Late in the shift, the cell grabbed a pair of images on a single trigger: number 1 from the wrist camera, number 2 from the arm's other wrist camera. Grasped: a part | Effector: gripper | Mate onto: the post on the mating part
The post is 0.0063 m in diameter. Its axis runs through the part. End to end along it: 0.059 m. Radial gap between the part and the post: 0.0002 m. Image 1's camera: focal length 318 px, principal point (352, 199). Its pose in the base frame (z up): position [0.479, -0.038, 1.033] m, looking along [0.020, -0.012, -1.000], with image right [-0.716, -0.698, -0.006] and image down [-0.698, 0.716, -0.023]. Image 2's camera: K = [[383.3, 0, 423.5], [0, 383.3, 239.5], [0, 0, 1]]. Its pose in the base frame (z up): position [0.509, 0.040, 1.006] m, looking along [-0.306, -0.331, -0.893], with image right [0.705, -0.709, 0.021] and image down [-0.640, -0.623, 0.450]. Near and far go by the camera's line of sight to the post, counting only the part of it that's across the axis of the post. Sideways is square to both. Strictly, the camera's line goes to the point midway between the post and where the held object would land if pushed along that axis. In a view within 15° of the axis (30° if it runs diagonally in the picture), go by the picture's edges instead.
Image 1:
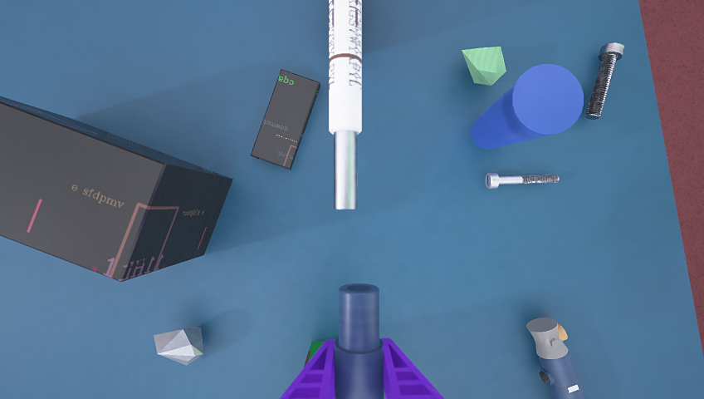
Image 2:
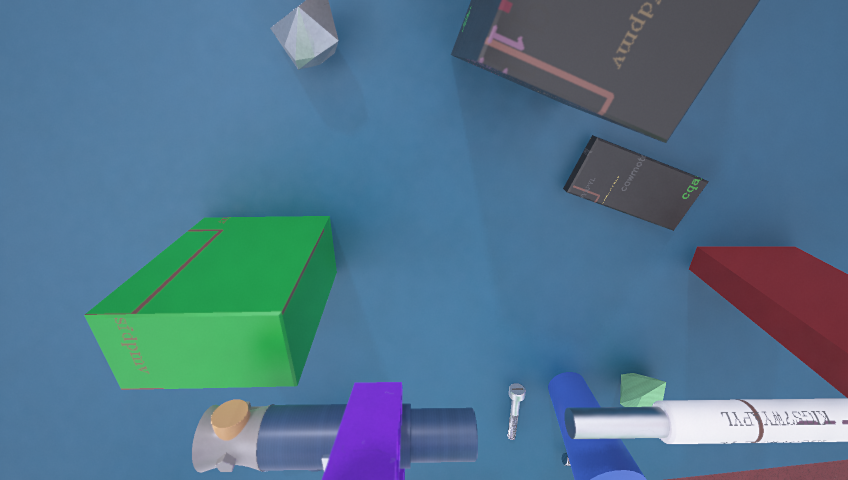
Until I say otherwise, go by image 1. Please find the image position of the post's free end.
(345, 209)

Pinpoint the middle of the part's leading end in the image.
(359, 288)

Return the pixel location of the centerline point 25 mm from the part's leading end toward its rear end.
(359, 383)

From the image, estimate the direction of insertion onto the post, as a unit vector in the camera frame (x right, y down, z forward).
[0.00, -1.00, 0.02]

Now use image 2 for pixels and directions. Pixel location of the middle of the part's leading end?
(474, 433)

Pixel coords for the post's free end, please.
(569, 423)

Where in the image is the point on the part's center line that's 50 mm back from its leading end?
(249, 436)

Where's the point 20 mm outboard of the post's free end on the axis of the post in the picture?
(479, 424)

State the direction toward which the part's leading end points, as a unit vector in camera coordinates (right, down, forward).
[1.00, 0.00, 0.02]

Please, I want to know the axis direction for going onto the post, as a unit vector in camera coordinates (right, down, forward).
[1.00, 0.00, 0.02]

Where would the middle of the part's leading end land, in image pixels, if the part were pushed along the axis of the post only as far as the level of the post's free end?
(566, 432)

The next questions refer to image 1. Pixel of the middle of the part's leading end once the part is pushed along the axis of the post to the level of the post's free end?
(358, 209)

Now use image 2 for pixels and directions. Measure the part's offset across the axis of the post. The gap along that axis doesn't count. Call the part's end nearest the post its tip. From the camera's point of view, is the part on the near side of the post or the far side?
The far side.

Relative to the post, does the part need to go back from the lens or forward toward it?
Forward toward the lens, 3.0 mm.
